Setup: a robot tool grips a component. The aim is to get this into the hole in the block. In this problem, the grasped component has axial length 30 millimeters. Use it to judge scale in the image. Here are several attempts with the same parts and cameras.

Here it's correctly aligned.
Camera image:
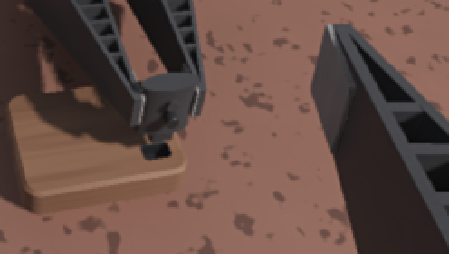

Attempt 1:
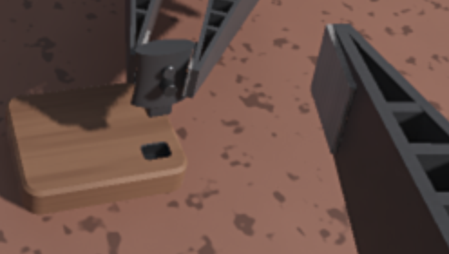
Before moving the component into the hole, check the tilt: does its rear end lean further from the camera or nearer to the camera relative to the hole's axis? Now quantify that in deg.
6° further
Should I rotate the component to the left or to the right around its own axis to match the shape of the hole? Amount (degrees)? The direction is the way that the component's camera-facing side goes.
2° left

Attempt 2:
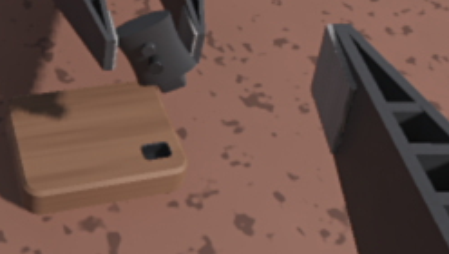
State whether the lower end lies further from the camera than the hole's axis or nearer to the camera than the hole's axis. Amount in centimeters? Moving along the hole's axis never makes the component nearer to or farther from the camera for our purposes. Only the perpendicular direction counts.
0.4 cm nearer
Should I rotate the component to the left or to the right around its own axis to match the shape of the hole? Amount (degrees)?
16° right

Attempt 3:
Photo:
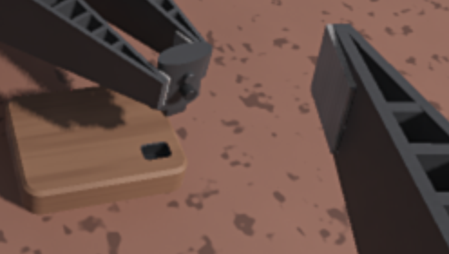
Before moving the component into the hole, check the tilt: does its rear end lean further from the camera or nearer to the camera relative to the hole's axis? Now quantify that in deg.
1° nearer
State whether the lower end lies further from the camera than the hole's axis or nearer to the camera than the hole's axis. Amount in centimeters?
0.3 cm further
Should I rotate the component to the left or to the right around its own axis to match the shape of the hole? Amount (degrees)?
12° left

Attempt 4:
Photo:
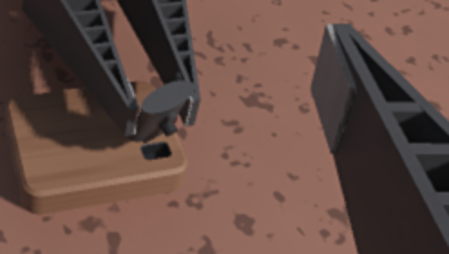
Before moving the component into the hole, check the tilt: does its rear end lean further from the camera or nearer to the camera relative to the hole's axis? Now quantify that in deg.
14° nearer
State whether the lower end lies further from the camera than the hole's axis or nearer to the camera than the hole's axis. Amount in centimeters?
0.2 cm nearer
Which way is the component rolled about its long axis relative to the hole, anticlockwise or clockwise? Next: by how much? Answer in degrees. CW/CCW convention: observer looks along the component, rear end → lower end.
18° anticlockwise

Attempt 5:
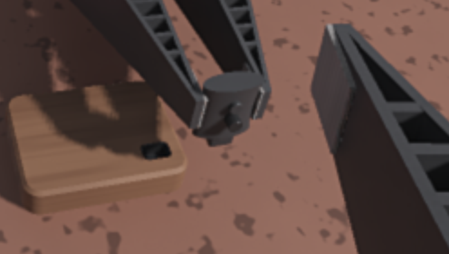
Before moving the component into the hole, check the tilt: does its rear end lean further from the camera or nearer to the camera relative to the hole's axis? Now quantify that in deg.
0°
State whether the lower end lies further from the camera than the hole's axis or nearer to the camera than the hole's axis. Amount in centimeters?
0.7 cm nearer
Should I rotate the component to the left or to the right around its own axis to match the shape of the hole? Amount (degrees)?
0°

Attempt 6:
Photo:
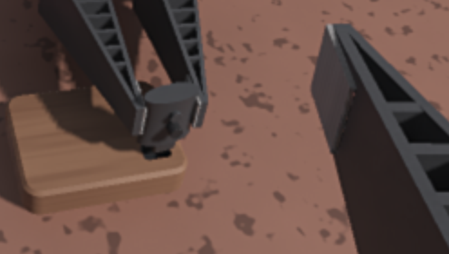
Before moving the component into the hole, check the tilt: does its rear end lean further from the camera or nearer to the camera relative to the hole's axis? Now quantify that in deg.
1° nearer
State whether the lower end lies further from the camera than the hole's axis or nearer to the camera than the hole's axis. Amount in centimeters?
0.0 cm
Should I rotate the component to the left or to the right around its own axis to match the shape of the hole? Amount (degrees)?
6° left

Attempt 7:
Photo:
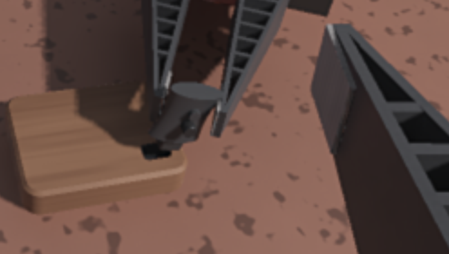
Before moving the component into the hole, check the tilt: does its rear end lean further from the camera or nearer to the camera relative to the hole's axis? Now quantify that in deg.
7° further
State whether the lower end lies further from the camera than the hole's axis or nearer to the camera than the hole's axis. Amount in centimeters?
0.1 cm further
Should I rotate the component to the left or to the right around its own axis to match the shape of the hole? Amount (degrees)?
2° right
